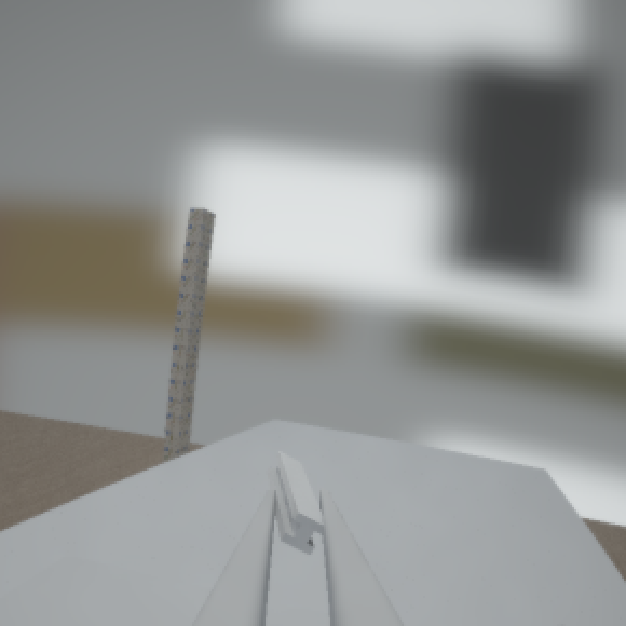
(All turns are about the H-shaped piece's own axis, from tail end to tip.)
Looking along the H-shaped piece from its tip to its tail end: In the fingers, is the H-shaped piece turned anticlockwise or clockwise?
anticlockwise

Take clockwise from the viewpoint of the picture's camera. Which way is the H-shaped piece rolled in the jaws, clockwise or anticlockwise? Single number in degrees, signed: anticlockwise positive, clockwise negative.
-31
